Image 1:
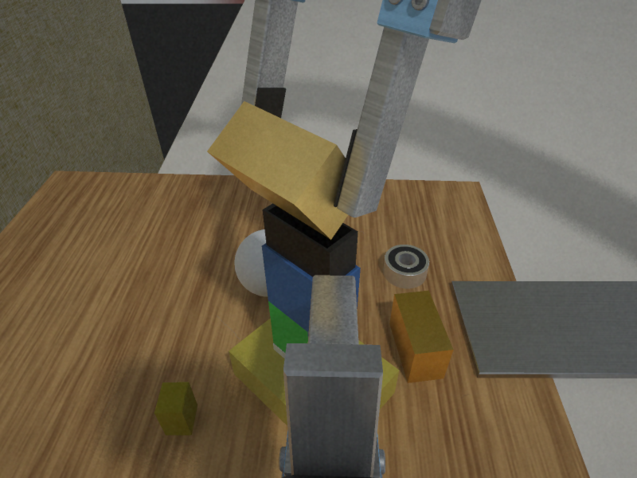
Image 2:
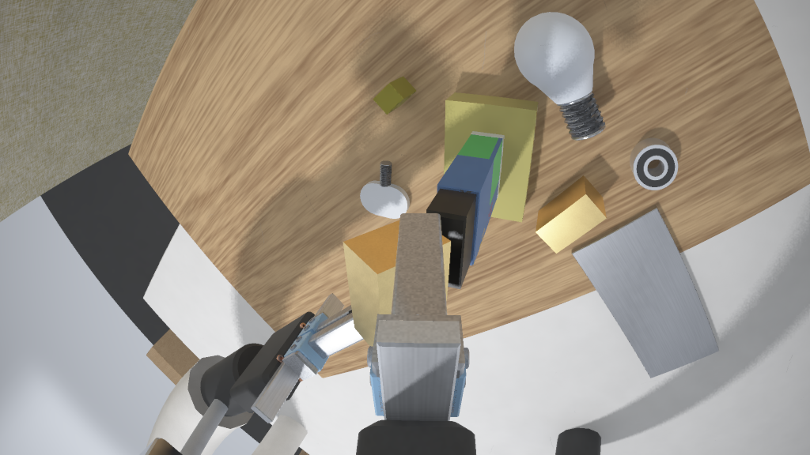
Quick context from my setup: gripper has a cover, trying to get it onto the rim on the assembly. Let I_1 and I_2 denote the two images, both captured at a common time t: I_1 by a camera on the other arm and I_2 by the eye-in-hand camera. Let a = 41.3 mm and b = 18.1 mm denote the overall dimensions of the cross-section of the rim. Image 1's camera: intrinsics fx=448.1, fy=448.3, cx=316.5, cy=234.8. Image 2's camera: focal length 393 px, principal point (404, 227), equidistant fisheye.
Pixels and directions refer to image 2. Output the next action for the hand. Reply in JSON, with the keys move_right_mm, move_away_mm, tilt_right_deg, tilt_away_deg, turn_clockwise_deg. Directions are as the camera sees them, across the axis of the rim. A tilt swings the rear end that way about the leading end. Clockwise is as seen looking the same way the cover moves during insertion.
{"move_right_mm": 1.5, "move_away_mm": -0.7, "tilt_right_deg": 32, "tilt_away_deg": -12, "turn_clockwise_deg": 0}

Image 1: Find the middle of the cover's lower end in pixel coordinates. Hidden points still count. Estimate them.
(305, 189)

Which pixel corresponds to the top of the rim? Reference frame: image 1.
(308, 220)

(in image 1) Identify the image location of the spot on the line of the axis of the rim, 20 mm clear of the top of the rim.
(307, 182)

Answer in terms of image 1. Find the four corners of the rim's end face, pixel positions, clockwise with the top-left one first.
(262, 209), (290, 192), (358, 231), (329, 252)

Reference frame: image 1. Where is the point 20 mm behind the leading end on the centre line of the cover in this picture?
(283, 166)

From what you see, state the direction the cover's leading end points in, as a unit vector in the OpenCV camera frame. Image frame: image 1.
[0.39, 0.35, 0.85]

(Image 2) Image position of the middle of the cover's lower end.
(429, 273)

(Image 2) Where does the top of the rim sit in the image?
(444, 251)

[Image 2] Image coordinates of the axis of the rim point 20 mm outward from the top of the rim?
(431, 277)

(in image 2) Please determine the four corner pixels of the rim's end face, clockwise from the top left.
(426, 209), (466, 216), (460, 289), (425, 281)

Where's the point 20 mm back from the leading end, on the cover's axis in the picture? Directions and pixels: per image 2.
(391, 292)

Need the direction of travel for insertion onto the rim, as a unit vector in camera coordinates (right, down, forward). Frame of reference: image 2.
[0.35, -0.51, 0.79]

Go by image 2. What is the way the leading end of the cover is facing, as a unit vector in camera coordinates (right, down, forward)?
[0.81, -0.32, 0.49]

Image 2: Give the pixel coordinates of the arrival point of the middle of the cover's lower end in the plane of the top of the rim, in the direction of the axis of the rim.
(441, 251)

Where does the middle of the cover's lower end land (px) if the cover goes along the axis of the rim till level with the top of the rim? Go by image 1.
(306, 222)

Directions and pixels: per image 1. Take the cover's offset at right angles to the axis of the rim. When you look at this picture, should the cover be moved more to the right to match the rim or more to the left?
right

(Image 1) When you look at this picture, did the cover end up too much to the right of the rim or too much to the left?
left
